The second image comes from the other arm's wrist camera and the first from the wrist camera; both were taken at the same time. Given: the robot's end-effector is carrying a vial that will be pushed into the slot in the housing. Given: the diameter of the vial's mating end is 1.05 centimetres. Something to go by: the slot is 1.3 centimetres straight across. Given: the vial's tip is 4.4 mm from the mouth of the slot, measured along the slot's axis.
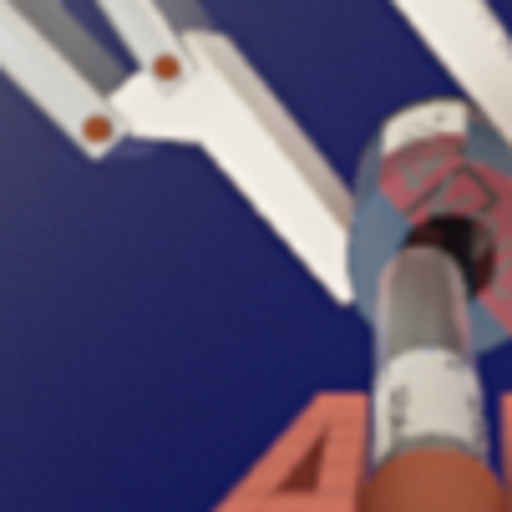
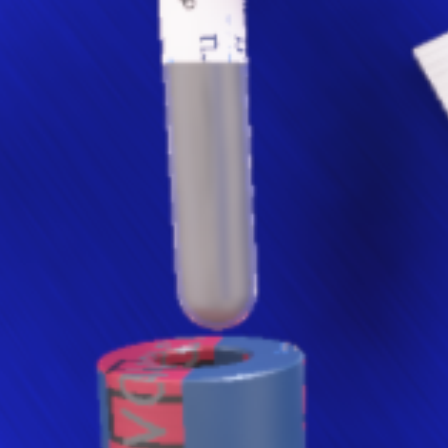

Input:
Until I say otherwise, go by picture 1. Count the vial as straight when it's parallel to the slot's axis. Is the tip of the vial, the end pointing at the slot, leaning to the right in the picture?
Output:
No
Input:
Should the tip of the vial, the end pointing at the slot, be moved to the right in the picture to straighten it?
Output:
Yes
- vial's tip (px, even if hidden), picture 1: (420, 274)
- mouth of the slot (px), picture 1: (448, 261)
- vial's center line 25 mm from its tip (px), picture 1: (424, 356)
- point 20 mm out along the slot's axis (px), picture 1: (450, 320)
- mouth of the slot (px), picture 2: (202, 356)
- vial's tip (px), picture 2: (219, 327)
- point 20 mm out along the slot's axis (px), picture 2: (196, 211)
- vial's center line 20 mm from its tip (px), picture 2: (211, 179)
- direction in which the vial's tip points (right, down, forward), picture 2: [0.02, 0.99, 0.16]
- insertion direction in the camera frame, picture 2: [0.00, 0.98, 0.18]
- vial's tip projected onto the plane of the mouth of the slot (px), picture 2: (220, 359)
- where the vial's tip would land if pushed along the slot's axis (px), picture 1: (420, 262)
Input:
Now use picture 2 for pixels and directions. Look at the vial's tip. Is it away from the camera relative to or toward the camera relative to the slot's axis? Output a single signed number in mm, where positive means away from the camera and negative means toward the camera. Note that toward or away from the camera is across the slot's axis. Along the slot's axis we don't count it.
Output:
-2.9
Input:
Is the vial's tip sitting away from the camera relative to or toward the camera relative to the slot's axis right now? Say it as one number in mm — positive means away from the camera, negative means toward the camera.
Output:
-2.9
